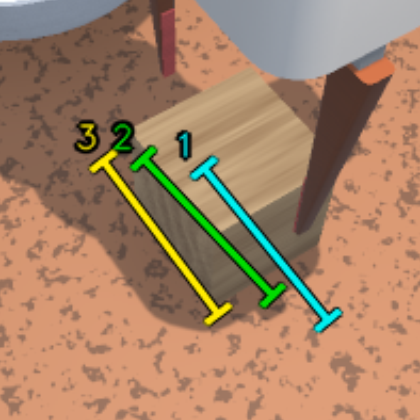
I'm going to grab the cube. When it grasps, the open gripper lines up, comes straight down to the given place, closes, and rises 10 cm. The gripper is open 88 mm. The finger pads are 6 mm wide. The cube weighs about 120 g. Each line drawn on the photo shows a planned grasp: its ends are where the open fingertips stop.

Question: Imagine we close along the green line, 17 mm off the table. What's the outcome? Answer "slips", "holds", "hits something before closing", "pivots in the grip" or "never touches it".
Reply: holds
